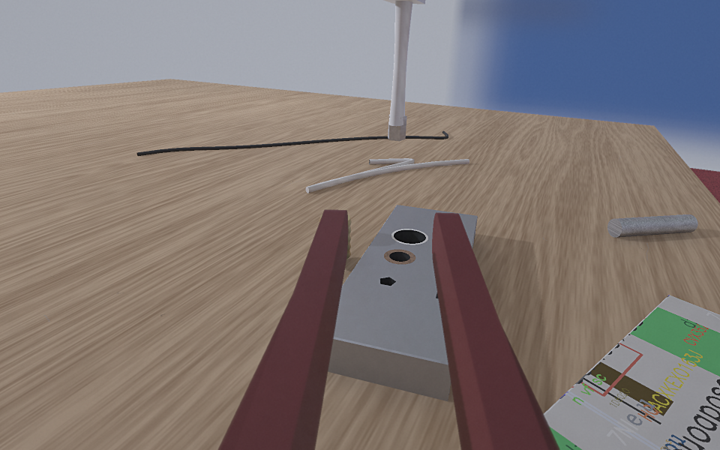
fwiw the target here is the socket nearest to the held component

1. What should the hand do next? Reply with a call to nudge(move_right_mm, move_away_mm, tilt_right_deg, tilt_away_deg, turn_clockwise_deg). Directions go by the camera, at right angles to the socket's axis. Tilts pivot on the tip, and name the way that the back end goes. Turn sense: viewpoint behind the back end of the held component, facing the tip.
nudge(0.0, 0.0, 0, 0, 0)
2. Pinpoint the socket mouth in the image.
[387, 281]
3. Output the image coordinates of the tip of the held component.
[395, 139]
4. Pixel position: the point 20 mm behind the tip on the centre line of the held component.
[399, 85]
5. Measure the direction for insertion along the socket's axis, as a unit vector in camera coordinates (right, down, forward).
[-0.03, 0.92, 0.39]
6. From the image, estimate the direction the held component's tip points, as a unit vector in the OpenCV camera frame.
[-0.03, 0.92, 0.39]
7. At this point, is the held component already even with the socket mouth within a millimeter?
No
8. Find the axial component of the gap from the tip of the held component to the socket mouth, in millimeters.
63.3
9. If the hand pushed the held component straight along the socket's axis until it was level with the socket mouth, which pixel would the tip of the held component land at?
[387, 281]
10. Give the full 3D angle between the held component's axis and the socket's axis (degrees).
0.0
